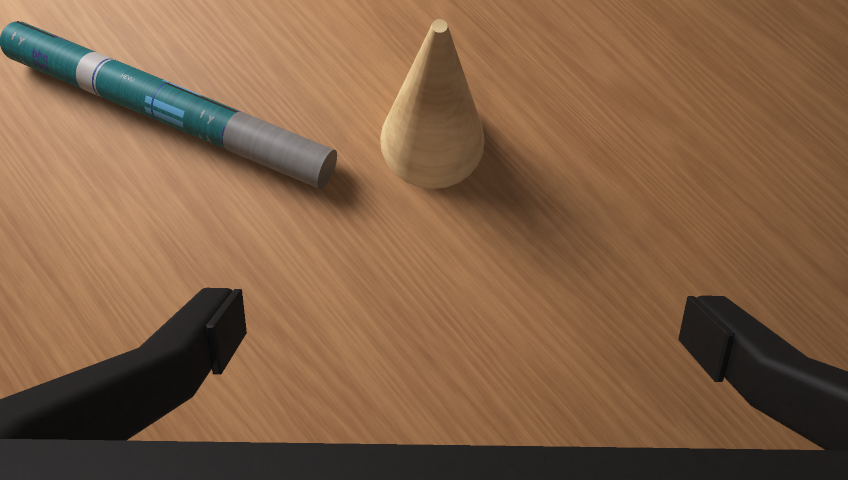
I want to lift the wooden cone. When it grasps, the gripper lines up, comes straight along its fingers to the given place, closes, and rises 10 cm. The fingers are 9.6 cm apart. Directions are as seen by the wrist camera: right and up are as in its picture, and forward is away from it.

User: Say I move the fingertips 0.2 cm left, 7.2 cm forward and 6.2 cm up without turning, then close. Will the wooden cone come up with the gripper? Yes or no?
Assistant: Yes

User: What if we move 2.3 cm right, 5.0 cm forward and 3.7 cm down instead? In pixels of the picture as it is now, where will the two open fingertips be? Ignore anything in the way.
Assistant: (370, 407) and (675, 411)

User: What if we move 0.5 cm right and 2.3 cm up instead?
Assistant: (266, 203) and (703, 211)

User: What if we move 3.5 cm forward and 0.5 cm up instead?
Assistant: (286, 275) and (622, 280)

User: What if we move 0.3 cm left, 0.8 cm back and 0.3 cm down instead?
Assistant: (215, 329) and (686, 336)
